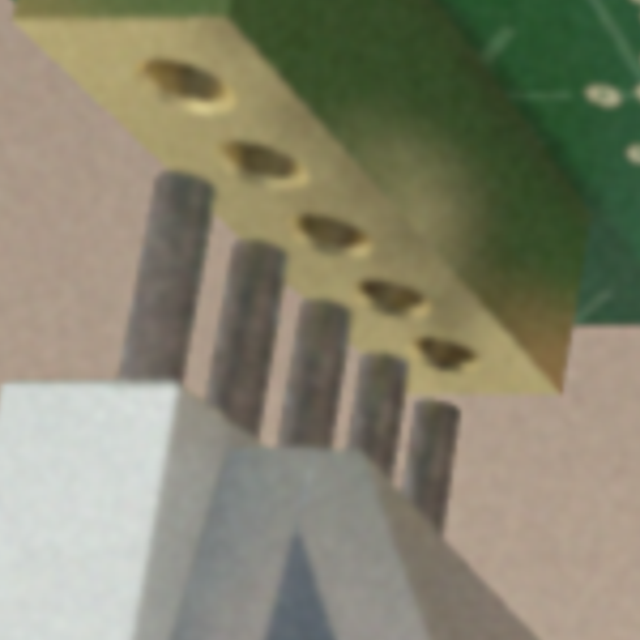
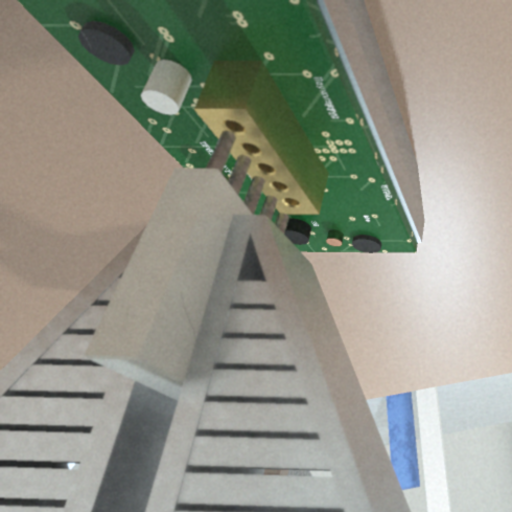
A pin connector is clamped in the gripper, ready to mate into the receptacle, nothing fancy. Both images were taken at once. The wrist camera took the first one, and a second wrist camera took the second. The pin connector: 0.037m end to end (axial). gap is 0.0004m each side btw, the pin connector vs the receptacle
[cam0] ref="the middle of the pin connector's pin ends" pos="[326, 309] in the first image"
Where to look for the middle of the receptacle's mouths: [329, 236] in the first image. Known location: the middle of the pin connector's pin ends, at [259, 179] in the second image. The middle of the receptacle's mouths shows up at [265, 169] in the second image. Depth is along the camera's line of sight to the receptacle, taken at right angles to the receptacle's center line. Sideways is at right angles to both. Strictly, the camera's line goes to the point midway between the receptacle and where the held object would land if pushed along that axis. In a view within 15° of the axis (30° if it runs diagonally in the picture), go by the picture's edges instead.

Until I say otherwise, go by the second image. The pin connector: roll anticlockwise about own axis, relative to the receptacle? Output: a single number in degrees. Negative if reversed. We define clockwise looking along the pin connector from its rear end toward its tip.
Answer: -1.8
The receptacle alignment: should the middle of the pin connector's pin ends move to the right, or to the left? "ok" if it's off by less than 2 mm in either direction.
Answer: ok
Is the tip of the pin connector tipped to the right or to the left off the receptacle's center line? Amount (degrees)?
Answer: right, 2.2 degrees
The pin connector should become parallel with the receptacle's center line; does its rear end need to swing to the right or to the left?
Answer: right
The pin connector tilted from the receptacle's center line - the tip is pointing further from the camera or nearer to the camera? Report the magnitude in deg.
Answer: further, 2.9 degrees
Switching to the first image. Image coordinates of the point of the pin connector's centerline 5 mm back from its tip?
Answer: [308, 420]
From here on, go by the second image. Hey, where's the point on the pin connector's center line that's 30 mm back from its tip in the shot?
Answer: [198, 344]
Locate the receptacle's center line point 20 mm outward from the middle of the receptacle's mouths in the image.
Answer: [234, 271]
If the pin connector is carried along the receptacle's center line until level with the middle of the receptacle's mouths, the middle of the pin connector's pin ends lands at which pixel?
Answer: [263, 166]
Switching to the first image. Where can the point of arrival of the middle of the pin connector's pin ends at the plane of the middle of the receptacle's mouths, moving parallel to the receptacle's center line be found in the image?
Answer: [339, 247]
